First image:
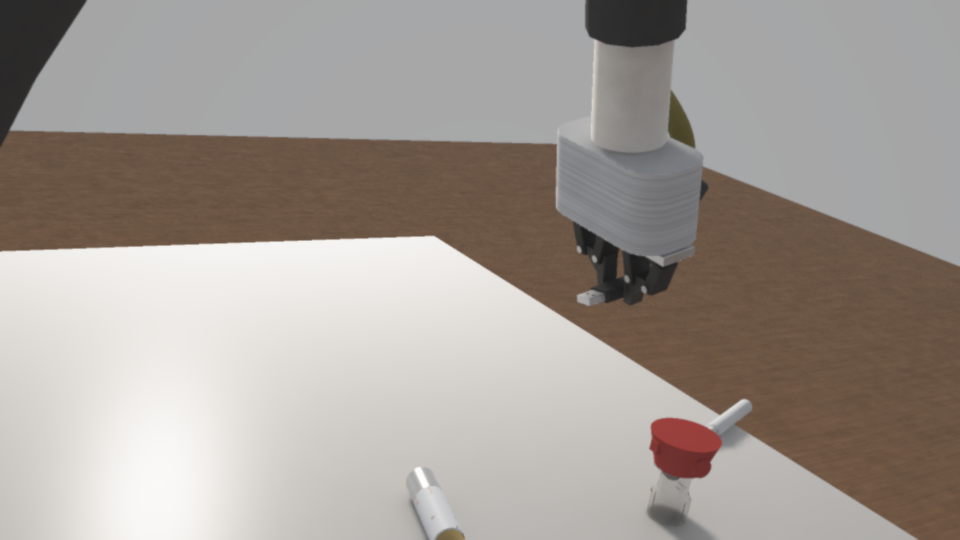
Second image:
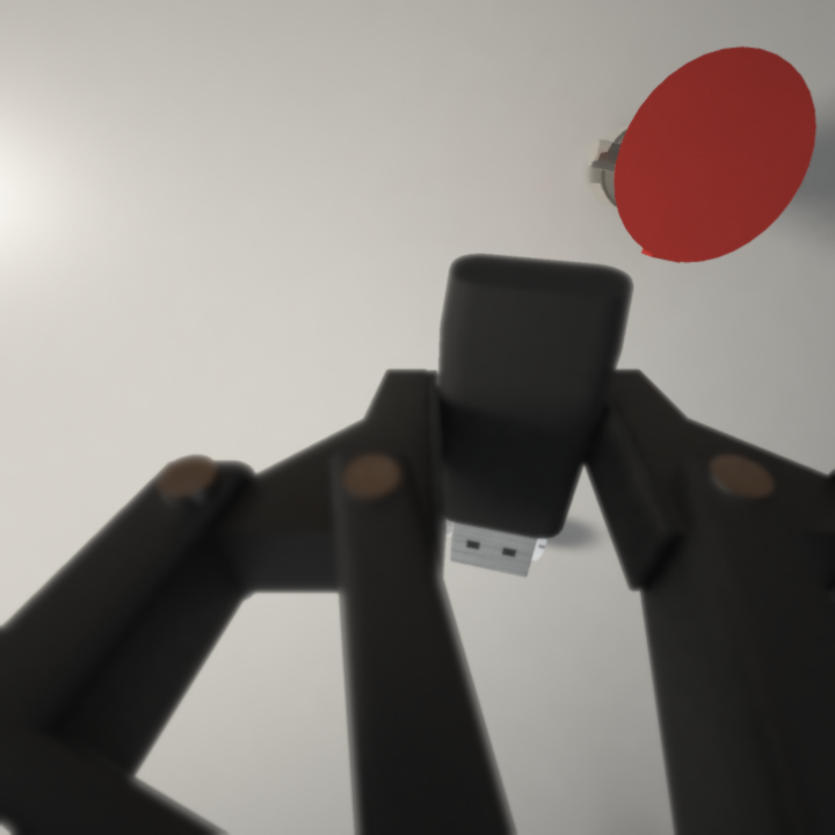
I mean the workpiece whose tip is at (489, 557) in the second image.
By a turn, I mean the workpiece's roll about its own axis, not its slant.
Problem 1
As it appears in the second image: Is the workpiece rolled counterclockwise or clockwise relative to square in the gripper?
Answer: Clockwise
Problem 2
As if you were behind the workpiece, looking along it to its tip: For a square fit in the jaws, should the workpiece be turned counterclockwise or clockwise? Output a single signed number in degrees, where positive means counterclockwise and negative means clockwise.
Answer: 14
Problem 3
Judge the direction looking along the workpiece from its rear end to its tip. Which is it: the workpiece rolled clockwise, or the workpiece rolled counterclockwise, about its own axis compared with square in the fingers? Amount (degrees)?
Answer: Clockwise, 14°
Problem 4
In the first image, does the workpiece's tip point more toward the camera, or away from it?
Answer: Toward
